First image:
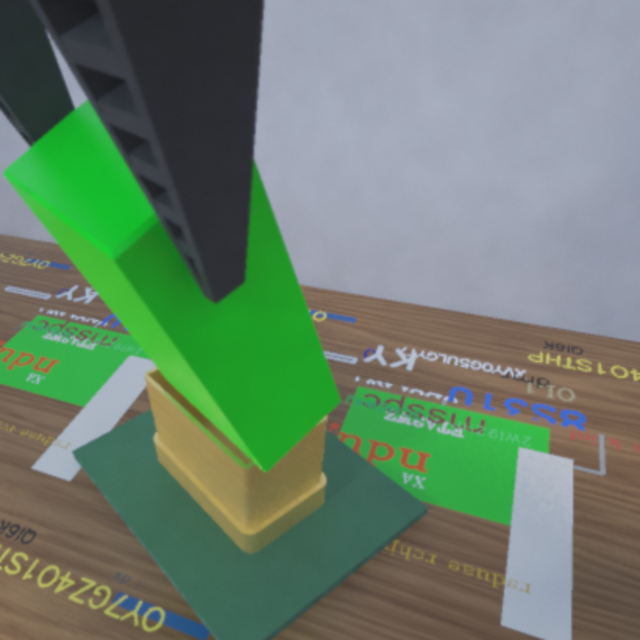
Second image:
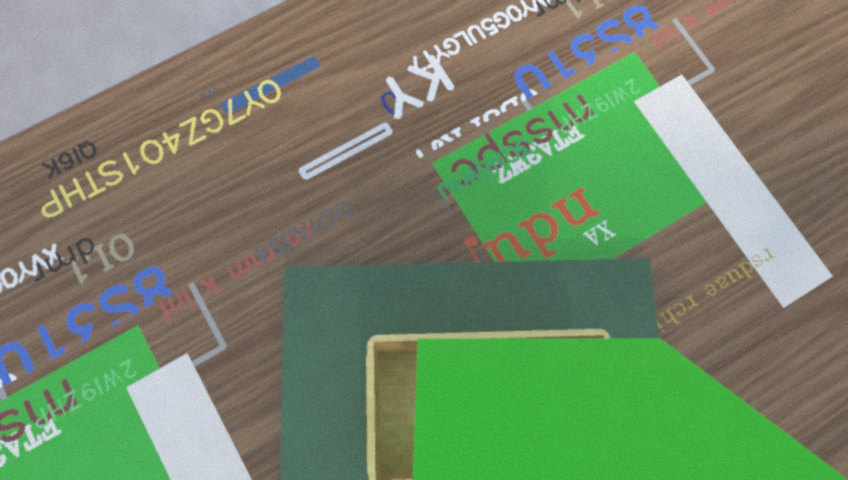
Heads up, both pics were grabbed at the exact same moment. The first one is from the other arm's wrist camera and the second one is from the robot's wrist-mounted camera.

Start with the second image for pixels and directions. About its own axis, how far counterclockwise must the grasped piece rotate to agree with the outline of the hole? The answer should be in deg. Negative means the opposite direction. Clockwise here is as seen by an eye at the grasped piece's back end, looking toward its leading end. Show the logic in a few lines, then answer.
Across its leading end, its midline runs from (421, 402) to (652, 402)
Matched to the hole, that would run from (421, 405) to (652, 399)
So it's rolled about 2° clockwise
So: 2
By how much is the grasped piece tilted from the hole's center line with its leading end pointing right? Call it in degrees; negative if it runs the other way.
1
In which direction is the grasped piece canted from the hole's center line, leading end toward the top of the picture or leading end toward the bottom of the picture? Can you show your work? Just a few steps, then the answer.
Leading end at (537, 402)
30 mm back along its center line: (562, 456)
If it were straight, that would be at (565, 395)
The difference has a component of 61.3 px toward the bottom of the picture
At about 5.59 px/mm, that's 61.3 / 5.59 = 11.0 mm
Its back end leans asin(11.0 / 30) = 22° that way, so its leading end points toward the top of the picture
So: up
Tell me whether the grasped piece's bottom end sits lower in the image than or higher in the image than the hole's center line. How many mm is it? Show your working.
Leading end at (537, 402), hole at (492, 405)
Gap along the axis ≈ 7.0 mm
Pushed straight in, it lands at (531, 403)
Its miss has a component of 2.3 px toward the top of the picture
Scale that way ≈ 4.36 px/mm
Offset = 2.3 / 4.36 = 0.5 mm
So: 0.5 mm higher
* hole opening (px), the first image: (230, 394)
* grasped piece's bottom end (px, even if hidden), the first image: (247, 391)
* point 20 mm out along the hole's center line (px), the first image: (226, 344)
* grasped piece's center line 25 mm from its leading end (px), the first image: (217, 341)
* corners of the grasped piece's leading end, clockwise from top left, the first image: (172, 381), (231, 327), (337, 403), (267, 470)
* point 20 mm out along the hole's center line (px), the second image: (504, 401)
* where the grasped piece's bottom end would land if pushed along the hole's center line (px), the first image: (248, 408)
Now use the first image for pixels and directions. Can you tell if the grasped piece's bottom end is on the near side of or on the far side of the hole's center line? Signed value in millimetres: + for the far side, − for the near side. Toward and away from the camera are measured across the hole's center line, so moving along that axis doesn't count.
-7.4
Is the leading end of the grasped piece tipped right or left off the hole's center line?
right
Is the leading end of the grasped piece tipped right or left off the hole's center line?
right
